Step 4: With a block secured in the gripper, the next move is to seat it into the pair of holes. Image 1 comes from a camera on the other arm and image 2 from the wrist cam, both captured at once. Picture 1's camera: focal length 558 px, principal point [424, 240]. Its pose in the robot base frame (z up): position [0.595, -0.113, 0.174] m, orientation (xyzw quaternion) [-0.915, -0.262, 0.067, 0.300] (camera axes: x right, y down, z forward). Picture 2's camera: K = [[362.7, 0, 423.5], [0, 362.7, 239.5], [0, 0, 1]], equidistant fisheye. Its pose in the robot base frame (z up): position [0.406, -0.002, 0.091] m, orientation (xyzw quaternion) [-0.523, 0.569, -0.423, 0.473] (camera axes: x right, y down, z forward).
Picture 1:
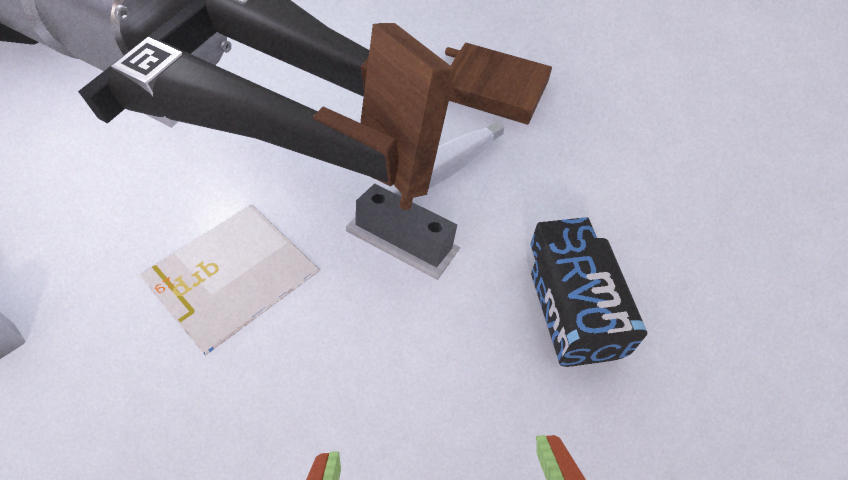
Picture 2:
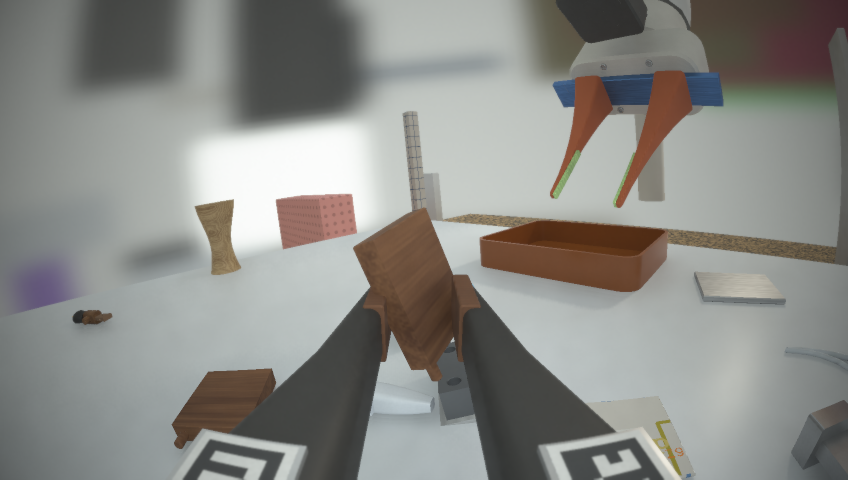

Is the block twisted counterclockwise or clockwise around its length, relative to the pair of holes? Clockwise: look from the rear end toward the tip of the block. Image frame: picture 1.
Clockwise

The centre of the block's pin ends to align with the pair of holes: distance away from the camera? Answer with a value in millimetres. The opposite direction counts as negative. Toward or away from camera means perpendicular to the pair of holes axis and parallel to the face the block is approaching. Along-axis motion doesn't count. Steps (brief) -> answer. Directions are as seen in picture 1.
Picture 1: tip at [387, 187], pair of holes at [406, 212]
Picture 2: tip at [450, 357], pair of holes at [451, 364]
Let g be the gap along the axis, d the offset away from picture 1's camera, and s the offset to the right in picture 1
s ≈ -7.6 mm
In picture 1 it looks 7.7 mm out along the axis: 0.72 g + 0.69 d + 0.02 s = 7.7
In picture 2 it looks 2.3 mm out along the axis: 0.86 g - 0.22 d + 0.47 s = 2.3
Solving: g = 7.7 mm, d = 3.4 mm
=> -3.4

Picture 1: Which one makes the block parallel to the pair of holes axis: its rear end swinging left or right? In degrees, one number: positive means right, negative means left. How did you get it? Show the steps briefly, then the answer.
Tip at [387, 187]
50 mm back along its center line: [411, 50]
If it were straight, that would be at [398, 57]
The difference has a component of 11.7 px right
At about 3.43 px/mm, that's 11.7 / 3.43 = 3.4 mm
Its rear end leans asin(3.4 / 50) = 4° that way, so its tip points left
=> -4

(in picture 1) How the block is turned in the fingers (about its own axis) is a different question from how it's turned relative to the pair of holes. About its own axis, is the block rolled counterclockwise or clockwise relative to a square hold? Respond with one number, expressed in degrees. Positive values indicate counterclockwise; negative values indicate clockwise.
-28

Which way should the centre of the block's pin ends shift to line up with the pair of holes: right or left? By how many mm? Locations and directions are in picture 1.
7.6 mm right

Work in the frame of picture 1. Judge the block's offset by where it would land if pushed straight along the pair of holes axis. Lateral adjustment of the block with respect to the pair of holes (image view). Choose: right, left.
Right

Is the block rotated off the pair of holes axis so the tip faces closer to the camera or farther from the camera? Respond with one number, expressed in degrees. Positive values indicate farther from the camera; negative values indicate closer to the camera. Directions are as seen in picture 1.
-7

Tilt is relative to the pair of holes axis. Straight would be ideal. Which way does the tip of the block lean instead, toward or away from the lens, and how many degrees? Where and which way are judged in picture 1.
Toward the lens, 7°
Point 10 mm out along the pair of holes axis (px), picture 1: [409, 191]
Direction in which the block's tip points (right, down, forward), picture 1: [-0.18, 0.76, 0.63]
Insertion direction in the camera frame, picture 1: [-0.11, 0.68, 0.72]
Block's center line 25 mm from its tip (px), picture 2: [424, 298]
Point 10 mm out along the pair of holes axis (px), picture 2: [445, 342]
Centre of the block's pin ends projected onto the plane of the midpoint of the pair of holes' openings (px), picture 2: [455, 375]
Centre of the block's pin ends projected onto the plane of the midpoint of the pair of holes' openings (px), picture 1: [386, 203]

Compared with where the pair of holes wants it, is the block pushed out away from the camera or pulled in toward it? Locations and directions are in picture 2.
Pulled in

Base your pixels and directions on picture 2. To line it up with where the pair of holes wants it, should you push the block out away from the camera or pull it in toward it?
Push out
